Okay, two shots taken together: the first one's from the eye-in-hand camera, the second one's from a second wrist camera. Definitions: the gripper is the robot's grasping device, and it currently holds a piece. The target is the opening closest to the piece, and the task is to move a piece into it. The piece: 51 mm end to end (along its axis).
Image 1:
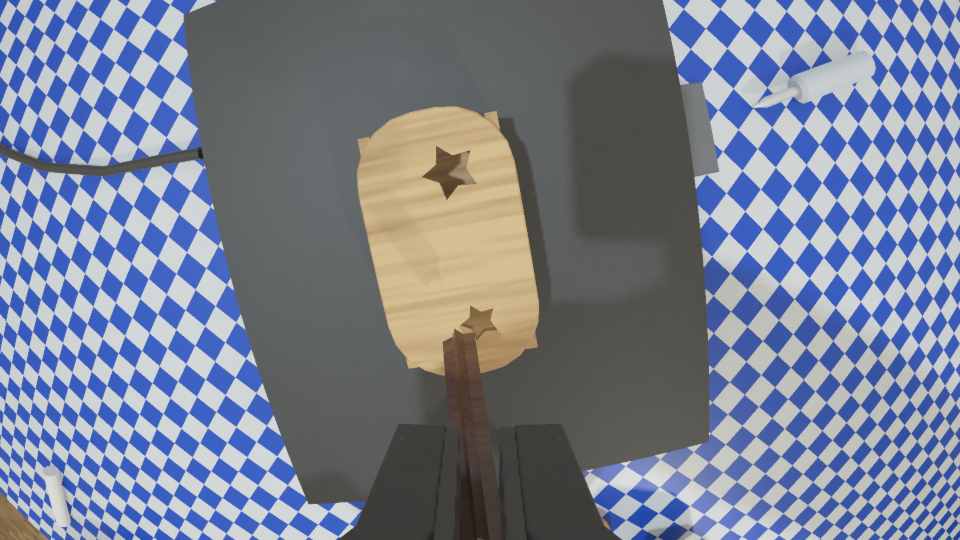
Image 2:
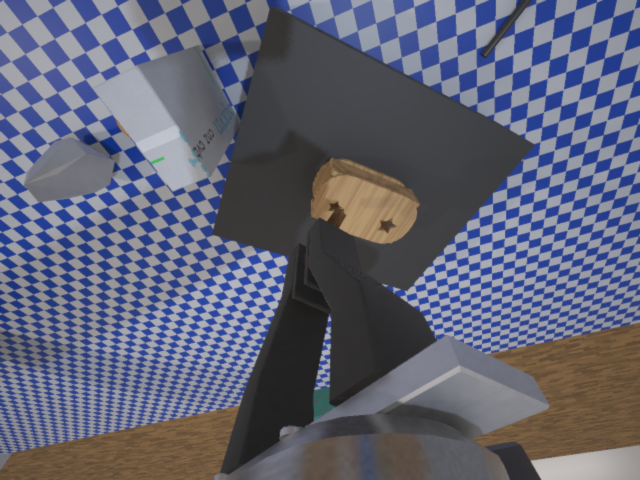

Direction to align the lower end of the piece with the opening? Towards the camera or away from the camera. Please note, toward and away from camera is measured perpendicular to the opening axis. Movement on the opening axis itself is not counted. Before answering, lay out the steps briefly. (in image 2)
Image 2: leading end at [340, 212], opening at [334, 207]
Image 1: leading end at [460, 340], opening at [479, 322]
Let g be the gap along the axis, d the offset away from image 2's camera, and s the offset to the right in image 2
s ≈ 2.6 mm
In image 2 it looks 3.5 mm out along the axis: 0.53 g + 0.85 d - 0.01 s = 3.5
In image 1 it looks 4.4 mm out along the axis: 0.31 g - 0.67 d - 0.67 s = 4.4
Solving: g = 12.3 mm, d = -3.5 mm
=> Away
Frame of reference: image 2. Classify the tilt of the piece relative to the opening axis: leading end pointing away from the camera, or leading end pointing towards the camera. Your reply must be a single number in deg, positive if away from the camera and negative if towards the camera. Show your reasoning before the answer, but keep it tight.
Leading end at [340, 212]
10 mm back along its center line: [335, 220]
If it were straight, that would be at [341, 222]
The difference has a component of 2.4 px towards the camera
At about 1.48 px/mm, that's 2.4 / 1.48 = 1.6 mm
Its back end leans asin(1.6 / 10) = 9° that way, so its leading end points away from the camera
=> 9
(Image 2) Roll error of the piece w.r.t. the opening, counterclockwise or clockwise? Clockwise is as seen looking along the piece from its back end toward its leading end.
Clockwise
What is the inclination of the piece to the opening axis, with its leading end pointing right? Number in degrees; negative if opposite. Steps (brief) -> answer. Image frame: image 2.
Leading end at [340, 212]
10 mm back along its center line: [335, 220]
If it were straight, that would be at [341, 222]
The difference has a component of 6.0 px left
At about 1.81 px/mm, that's 6.0 / 1.81 = 3.3 mm
Its back end leans asin(3.3 / 10) = 19° that way, so its leading end points right
=> 19
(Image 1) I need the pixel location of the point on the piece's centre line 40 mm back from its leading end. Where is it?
[478, 491]
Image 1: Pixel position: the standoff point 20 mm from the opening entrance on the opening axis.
[478, 351]
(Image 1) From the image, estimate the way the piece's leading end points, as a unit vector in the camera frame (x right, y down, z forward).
[-0.10, -0.55, 0.83]
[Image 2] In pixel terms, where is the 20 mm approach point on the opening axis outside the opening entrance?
[337, 226]
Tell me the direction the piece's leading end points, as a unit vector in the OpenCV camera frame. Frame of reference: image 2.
[0.32, -0.50, 0.81]
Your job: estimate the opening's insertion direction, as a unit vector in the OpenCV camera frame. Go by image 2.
[-0.04, -0.62, 0.79]
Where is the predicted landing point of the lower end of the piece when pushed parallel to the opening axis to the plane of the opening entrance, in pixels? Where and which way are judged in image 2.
[338, 202]
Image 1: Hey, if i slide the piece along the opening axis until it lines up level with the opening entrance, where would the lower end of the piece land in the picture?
[462, 323]
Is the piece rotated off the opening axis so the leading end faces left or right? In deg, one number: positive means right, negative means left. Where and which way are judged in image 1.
-8
